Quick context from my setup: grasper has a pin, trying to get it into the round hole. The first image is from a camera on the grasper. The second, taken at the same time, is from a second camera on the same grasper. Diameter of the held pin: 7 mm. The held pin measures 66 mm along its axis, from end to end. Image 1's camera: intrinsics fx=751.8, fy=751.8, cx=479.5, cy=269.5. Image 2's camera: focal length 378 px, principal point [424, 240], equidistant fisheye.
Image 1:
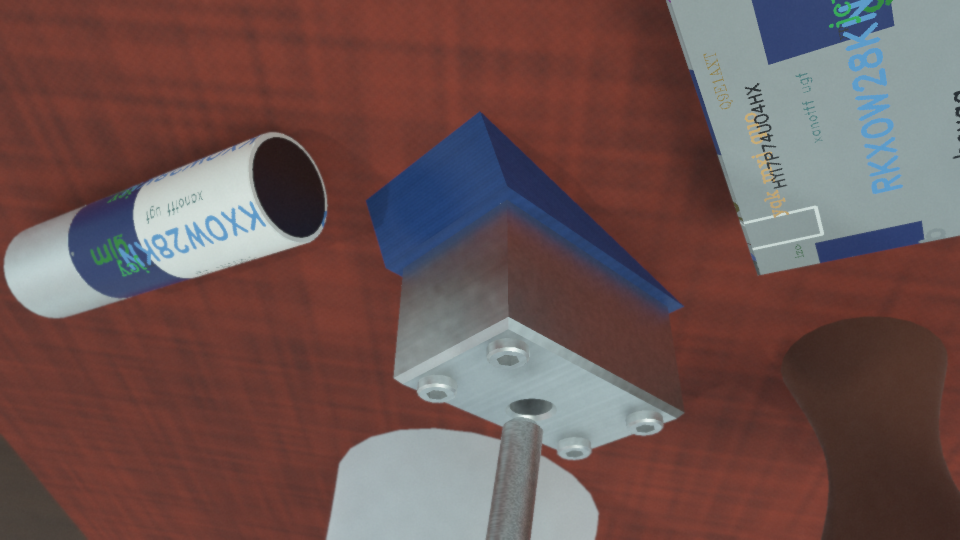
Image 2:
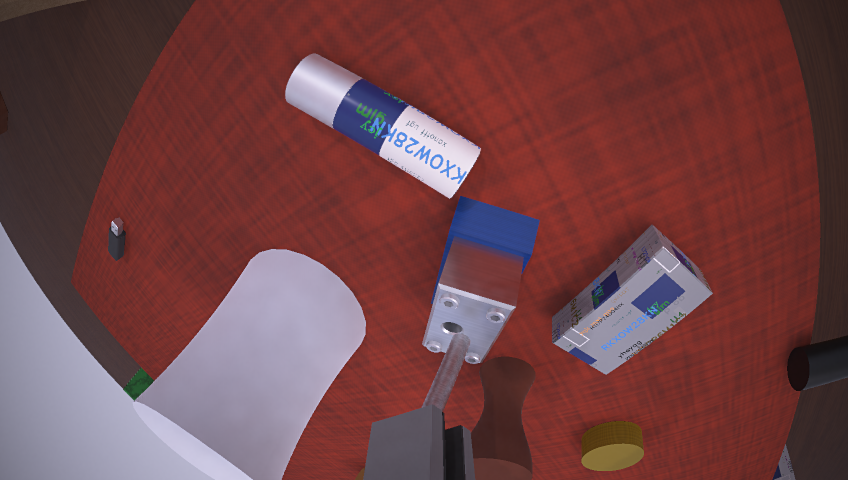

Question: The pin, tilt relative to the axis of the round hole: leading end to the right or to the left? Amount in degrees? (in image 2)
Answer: Right, 6°

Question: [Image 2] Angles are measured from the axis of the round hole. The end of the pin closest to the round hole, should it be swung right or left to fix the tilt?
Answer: It should be swung left.

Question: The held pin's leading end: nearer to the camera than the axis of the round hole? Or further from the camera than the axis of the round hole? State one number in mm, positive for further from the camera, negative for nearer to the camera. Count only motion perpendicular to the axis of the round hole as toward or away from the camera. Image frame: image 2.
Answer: -6.4

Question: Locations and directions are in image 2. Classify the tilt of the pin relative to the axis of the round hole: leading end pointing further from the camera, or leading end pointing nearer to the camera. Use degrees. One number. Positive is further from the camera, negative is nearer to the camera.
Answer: 6

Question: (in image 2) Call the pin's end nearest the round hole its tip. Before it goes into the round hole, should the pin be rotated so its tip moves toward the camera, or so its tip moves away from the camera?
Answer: It should be rotated so its tip moves toward the camera.

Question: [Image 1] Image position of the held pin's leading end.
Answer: [524, 422]

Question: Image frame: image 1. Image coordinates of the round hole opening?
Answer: [531, 410]

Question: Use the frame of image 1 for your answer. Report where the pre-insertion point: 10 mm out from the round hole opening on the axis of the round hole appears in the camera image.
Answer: [532, 462]

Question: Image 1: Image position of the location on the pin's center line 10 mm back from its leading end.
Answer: [516, 478]

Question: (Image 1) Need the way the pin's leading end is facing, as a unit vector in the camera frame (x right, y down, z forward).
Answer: [0.16, -0.80, 0.58]

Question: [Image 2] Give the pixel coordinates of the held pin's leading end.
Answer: [462, 337]

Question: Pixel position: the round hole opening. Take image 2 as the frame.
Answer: [452, 328]

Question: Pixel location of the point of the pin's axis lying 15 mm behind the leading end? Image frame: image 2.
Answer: [449, 369]

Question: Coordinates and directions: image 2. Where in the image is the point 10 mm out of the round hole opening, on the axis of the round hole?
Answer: [445, 350]

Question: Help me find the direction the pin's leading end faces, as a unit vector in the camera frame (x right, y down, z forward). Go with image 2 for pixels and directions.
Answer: [0.37, -0.58, 0.73]

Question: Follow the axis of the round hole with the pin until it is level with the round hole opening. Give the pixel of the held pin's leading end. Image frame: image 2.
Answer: [466, 323]

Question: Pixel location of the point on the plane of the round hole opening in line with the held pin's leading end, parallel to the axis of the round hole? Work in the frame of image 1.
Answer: [523, 391]

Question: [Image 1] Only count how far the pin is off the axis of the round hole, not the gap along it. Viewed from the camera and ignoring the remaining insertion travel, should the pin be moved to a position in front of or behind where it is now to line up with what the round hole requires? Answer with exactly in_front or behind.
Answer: behind
